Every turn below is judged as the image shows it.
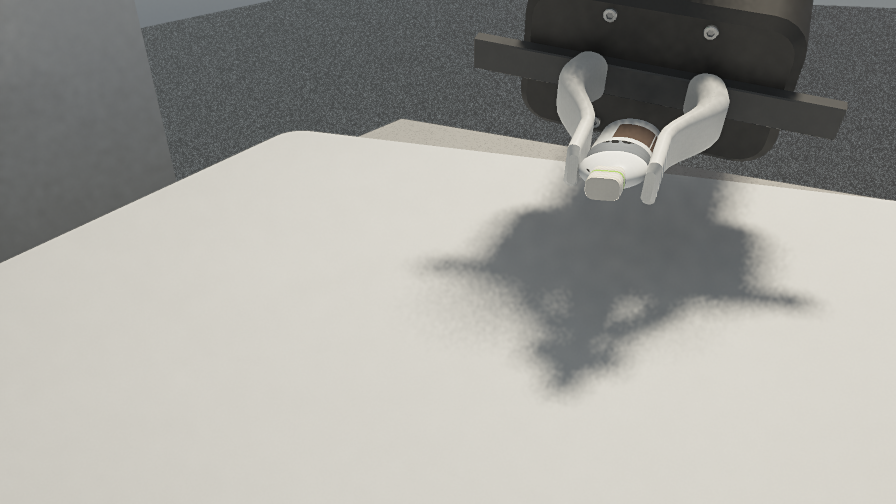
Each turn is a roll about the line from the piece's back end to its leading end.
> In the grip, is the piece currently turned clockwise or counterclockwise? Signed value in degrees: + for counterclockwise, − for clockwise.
9.5
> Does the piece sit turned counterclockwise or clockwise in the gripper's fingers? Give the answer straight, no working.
Counterclockwise
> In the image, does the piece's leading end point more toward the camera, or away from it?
Toward
